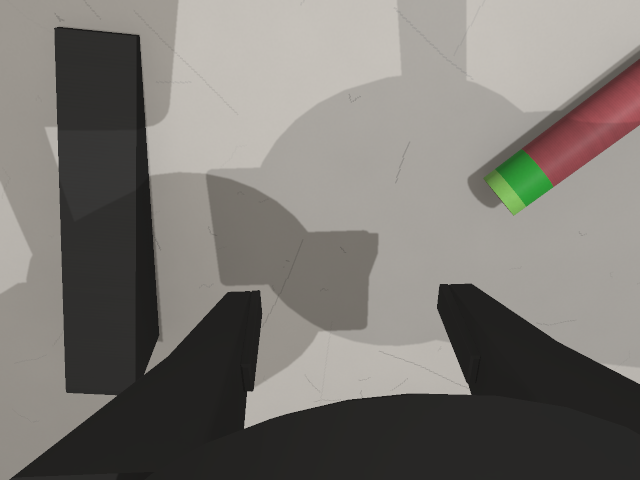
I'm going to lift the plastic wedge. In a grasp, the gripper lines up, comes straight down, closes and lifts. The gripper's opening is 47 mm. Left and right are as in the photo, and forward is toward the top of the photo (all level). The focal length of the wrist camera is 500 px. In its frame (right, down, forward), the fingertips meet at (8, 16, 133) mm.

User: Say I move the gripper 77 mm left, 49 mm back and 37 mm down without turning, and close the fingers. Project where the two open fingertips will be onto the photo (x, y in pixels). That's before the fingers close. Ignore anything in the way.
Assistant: (67, 356) and (194, 351)

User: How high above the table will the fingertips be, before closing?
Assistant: 13 mm

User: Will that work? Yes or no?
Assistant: Yes

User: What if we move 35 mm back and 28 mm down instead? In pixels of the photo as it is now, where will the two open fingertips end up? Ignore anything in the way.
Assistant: (272, 336) and (407, 331)

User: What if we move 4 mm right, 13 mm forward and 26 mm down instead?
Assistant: (277, 213) and (433, 209)
